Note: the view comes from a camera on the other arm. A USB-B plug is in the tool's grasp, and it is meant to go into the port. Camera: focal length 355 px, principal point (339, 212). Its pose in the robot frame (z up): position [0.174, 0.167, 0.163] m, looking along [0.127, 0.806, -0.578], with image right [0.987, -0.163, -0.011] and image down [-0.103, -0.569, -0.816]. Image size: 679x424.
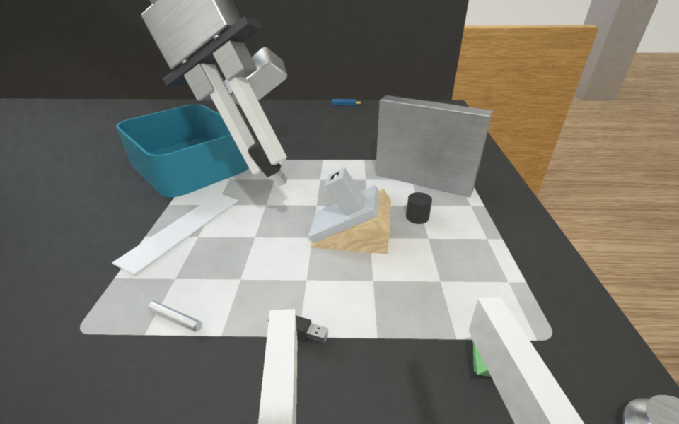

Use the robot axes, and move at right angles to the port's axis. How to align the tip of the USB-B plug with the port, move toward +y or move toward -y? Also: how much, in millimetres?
-y, 11.7 mm

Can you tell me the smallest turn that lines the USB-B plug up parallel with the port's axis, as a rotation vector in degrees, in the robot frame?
[-3, -1, -1]

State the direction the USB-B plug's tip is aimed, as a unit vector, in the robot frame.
[0.49, -0.11, -0.86]

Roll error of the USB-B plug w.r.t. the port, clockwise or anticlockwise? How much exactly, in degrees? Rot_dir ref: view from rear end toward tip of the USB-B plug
Unclear from this view: probably between 10° clockwise and 39° anticlockwise. I'd look again from closer, or from another side.

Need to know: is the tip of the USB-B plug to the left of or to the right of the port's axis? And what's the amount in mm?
Left, 36.8 mm

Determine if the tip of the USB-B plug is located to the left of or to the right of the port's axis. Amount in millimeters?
Left, 36.8 mm

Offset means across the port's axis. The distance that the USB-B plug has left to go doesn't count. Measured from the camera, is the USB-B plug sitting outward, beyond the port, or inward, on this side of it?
Outward

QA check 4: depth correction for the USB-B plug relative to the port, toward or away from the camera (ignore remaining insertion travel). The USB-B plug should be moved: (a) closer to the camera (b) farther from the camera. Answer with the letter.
a
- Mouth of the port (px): (334, 176)
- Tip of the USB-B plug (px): (283, 183)
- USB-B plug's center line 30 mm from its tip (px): (260, 154)
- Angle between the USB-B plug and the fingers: 21°
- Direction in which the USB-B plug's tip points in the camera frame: [0.51, 0.71, 0.48]
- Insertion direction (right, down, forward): [0.54, 0.73, 0.42]
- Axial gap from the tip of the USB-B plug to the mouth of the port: 14.6 mm
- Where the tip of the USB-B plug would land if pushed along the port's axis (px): (293, 196)
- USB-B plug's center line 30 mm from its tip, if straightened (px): (260, 154)
